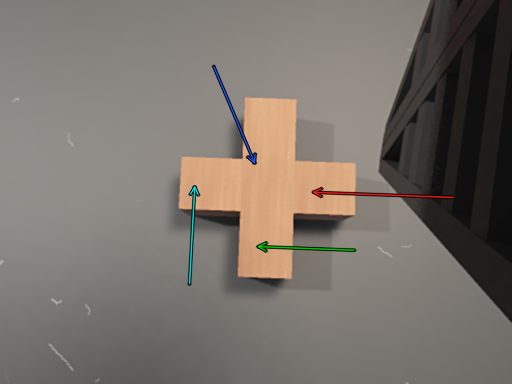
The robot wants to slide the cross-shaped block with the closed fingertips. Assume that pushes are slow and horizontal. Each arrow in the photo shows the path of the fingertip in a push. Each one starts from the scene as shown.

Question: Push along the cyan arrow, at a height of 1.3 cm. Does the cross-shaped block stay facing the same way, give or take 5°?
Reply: No.

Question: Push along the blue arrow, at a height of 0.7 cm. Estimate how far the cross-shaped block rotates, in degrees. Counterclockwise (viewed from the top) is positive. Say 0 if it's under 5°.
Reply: -8
